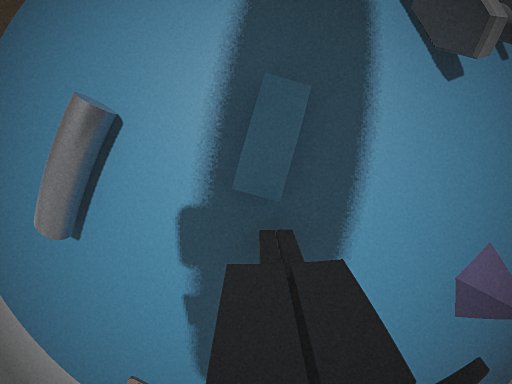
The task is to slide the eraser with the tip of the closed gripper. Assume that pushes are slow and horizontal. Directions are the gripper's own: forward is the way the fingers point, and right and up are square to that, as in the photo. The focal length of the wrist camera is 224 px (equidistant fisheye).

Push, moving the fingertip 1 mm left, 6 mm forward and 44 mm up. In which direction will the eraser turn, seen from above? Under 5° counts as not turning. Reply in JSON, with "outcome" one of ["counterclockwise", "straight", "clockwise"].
{"outcome": "straight"}

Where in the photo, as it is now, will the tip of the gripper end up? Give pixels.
(272, 159)

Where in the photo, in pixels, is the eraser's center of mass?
(271, 136)

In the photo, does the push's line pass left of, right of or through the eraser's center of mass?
Through it
